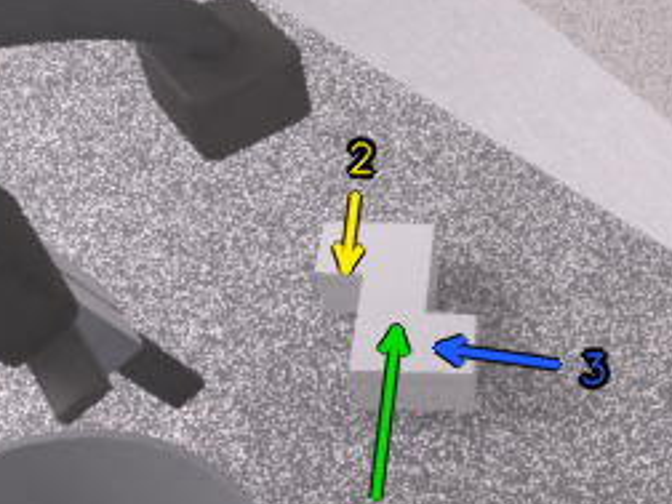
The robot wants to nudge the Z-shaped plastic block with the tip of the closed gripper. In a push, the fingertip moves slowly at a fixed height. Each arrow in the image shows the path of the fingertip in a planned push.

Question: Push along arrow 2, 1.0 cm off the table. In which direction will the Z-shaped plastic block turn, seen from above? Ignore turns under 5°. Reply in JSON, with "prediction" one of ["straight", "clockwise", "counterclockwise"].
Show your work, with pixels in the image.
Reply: The push goes from (355, 195) to (345, 269).
In the image, it goes mostly down.
The center of mass is at (397, 313). Projected to the push's height, it's at (398, 319).
The push's line passes left of the center of mass.
Pushing down, left of the center of mass, turns it counterclockwise.
Answer: {"prediction": "counterclockwise"}
